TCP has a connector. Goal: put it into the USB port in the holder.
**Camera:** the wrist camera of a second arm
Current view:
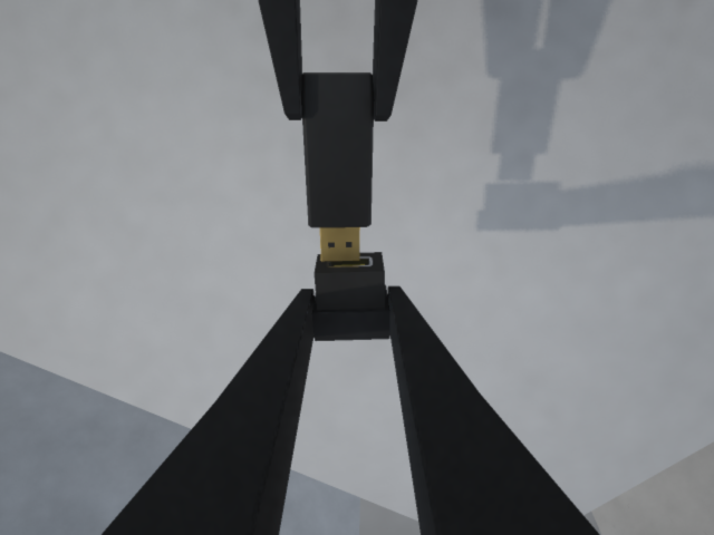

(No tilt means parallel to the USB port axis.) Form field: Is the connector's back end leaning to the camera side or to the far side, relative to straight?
The back end leans 2° to the camera side.
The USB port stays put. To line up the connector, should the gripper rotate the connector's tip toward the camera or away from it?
Rotate the tip 2° toward the camera.
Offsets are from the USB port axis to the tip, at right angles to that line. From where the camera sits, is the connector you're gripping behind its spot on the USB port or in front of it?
Behind
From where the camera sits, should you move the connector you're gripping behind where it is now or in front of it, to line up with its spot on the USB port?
In front
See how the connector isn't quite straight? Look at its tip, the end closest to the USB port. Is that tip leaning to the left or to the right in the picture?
Left
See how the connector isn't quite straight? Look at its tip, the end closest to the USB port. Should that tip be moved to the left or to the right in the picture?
Right
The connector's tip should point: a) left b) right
b
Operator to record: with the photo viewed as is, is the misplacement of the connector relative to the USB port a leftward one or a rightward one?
Leftward
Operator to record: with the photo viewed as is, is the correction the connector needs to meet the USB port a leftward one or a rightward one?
Rightward
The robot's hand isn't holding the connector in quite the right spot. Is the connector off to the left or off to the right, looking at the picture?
It's off to the left.
